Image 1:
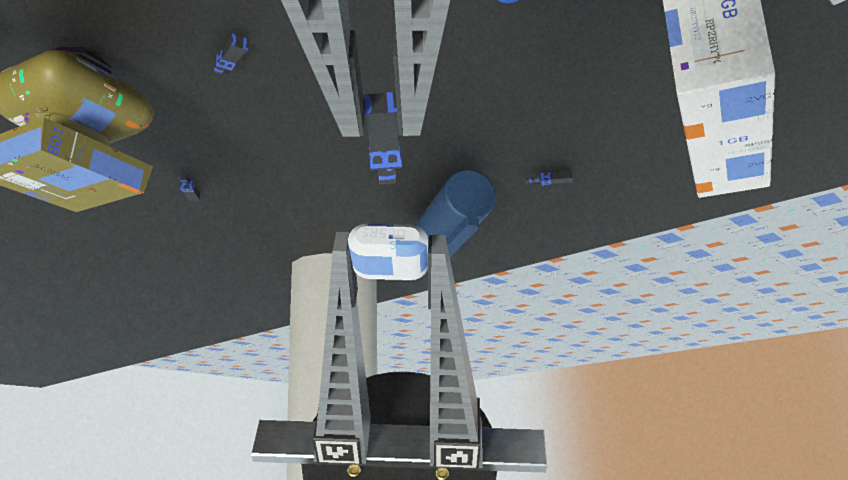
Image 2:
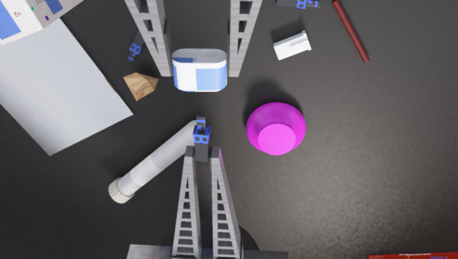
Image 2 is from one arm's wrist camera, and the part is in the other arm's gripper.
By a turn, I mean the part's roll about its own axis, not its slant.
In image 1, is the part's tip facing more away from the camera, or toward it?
Away
